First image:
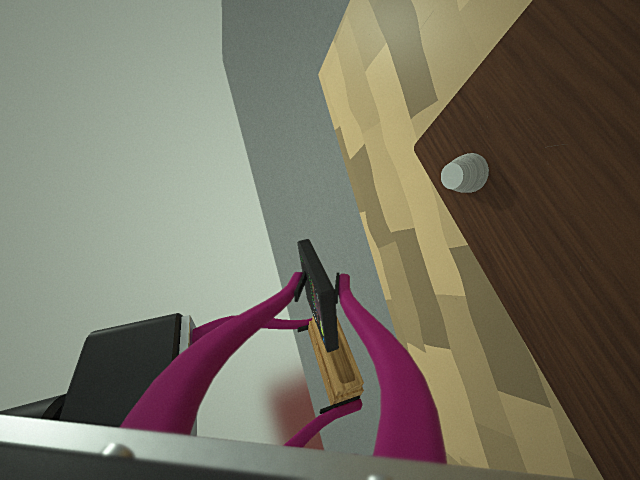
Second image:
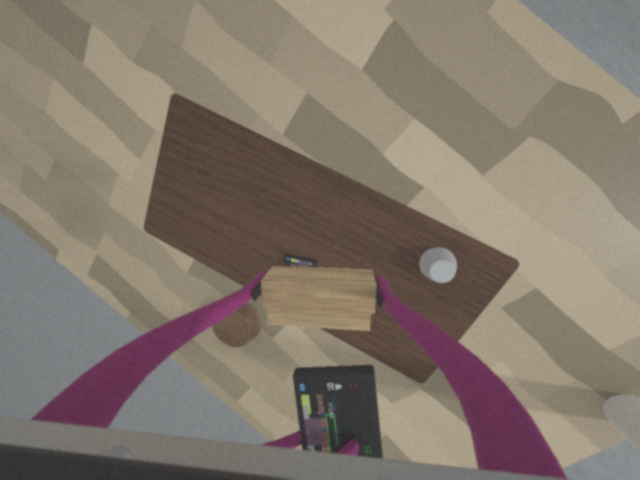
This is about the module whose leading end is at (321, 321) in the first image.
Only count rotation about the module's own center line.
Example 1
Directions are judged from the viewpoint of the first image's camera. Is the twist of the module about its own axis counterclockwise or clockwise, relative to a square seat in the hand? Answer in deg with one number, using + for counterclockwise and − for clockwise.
24
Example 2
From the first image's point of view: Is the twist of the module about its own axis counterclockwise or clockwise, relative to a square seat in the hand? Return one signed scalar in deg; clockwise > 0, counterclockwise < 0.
-24
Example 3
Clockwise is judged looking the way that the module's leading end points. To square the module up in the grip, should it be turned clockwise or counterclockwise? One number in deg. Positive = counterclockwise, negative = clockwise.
-24
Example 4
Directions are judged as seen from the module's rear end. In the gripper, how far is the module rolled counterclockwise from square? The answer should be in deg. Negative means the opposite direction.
24
